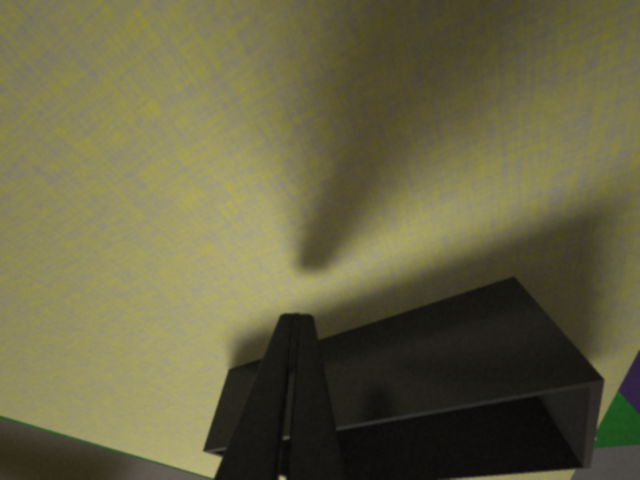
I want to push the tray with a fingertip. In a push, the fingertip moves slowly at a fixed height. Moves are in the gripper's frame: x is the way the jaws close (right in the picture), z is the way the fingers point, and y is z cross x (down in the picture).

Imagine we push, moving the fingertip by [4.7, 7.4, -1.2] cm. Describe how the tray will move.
It slides along with almost no turn.

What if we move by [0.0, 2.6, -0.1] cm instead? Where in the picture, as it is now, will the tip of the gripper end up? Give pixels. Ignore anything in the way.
[299, 339]

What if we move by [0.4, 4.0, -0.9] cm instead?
[305, 362]
